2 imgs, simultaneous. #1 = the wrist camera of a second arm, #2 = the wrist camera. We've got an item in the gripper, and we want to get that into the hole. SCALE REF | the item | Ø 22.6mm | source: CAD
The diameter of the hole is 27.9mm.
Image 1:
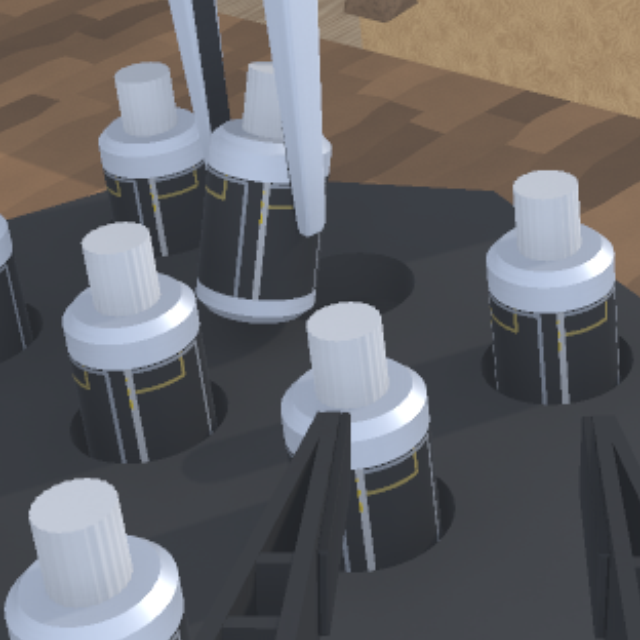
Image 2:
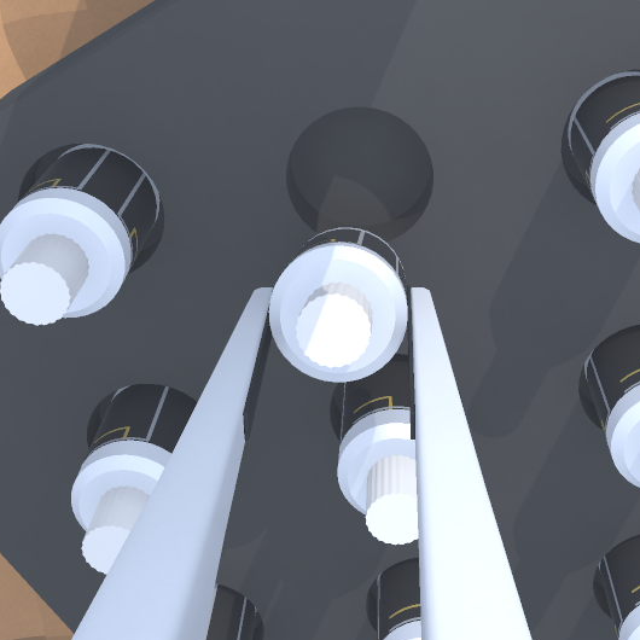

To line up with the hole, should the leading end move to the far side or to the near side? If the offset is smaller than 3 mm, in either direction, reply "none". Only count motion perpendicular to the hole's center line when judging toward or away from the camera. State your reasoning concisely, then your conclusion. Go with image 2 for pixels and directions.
Image 2: leading end at (347, 284), hole at (359, 178)
Image 1: leading end at (254, 305), hole at (345, 287)
Let g be the gap along the axis, d the offset away from image 2's camera, and s the offset to the right in image 2
s ≈ -0.7 mm
In image 2 it looks 20.5 mm out along the axis: 0.33 g + 0.94 d = 20.5
In image 1 it looks -1.2 mm out along the axis: 0.87 g - 0.26 d - 0.42 s = -1.2
Solving: g = 4.3 mm, d = 20.3 mm
=> Near side
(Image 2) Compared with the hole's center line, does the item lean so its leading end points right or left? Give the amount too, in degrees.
Right, 2°
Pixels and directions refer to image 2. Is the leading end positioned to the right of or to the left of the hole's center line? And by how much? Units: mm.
Left, 0.7 mm
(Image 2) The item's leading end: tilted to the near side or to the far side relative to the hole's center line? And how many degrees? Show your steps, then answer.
If it were straight, the item would be seen about 25° from end-on
It's seen about 9° from end-on
Its back end leans 25 - 9 = 16° to the near side, so its leading end points to the far side
=> Far side, 16°
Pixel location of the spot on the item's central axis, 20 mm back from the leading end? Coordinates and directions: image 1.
(264, 206)
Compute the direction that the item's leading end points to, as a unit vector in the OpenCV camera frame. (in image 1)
[-0.13, 0.97, 0.22]
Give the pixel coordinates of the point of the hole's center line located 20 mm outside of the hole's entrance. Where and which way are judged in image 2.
(356, 217)
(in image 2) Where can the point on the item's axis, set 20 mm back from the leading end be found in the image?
(342, 301)
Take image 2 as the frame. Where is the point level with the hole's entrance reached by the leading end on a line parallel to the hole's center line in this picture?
(348, 275)
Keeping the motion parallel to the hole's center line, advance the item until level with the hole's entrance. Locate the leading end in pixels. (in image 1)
(257, 324)
